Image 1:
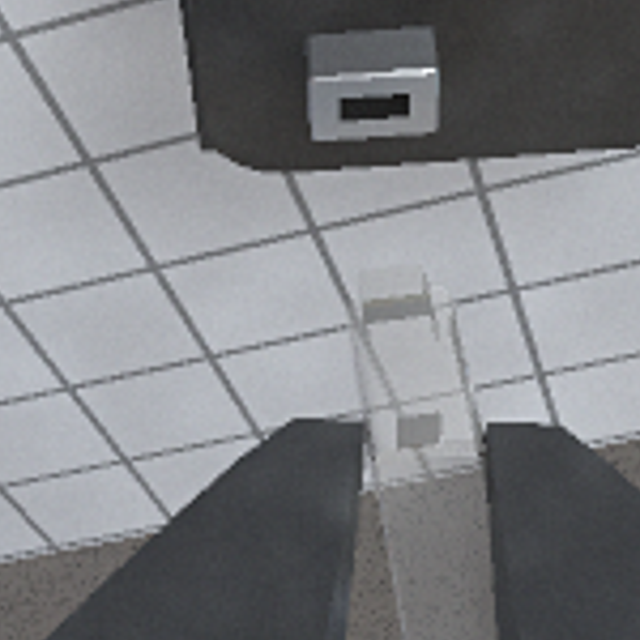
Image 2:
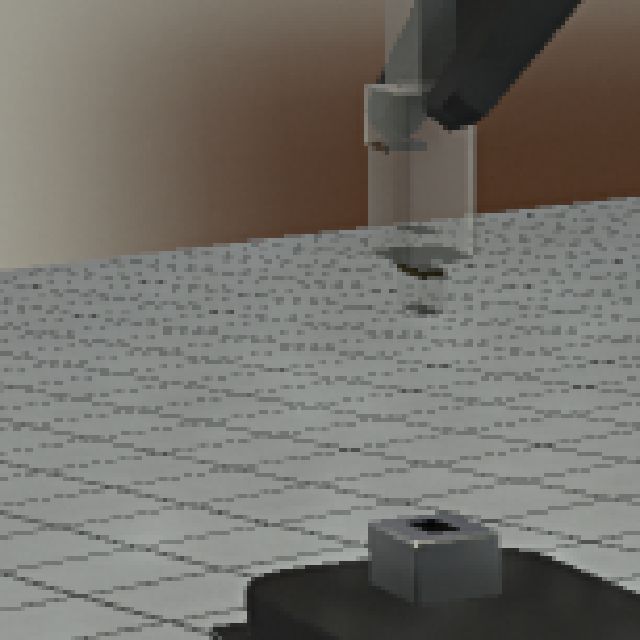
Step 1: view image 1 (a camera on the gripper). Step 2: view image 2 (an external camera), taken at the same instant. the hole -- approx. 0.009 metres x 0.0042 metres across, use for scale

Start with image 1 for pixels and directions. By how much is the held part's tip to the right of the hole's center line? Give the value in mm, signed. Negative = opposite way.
0
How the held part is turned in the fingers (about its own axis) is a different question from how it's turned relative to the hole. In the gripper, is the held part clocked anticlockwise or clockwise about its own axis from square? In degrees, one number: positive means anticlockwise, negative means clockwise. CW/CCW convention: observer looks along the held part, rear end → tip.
-1
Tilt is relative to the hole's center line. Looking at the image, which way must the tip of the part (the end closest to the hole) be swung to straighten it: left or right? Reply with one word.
right
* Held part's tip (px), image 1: (390, 275)
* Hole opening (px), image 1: (374, 107)
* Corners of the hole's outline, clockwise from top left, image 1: (338, 98), (409, 93), (409, 116), (339, 121)
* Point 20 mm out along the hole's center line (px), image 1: (387, 228)
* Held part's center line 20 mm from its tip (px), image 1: (418, 414)
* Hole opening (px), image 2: (432, 526)
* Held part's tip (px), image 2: (421, 309)
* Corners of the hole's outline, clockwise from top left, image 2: (403, 522), (434, 518), (462, 530), (430, 533)
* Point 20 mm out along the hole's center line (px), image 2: (425, 366)
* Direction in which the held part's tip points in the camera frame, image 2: [0.01, 0.98, 0.20]
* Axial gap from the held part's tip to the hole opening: 27 mm
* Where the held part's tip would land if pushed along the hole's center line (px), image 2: (431, 525)
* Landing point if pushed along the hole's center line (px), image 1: (372, 108)
